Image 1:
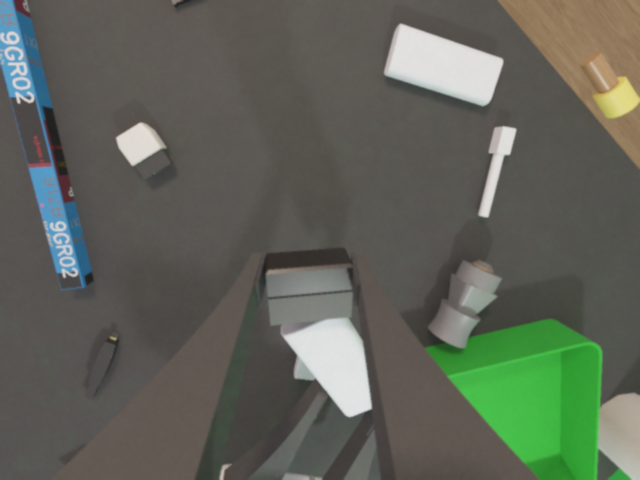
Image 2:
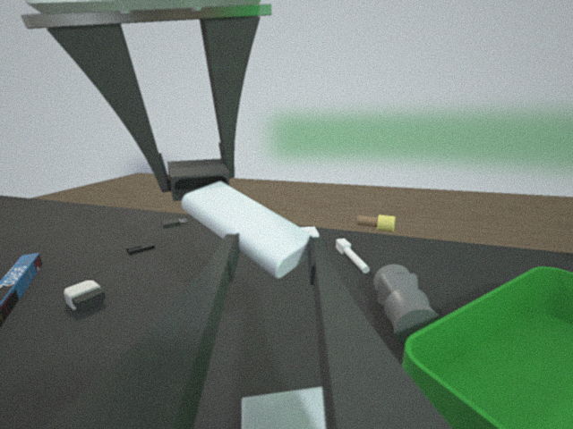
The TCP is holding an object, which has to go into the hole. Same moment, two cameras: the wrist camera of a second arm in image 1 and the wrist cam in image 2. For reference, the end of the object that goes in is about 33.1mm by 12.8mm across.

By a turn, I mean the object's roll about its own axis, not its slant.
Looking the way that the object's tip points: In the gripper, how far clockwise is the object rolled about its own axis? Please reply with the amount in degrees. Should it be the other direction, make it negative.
4

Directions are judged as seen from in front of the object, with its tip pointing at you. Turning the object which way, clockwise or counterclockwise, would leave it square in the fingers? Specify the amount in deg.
4° clockwise

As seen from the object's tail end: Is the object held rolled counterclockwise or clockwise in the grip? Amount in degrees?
4° clockwise
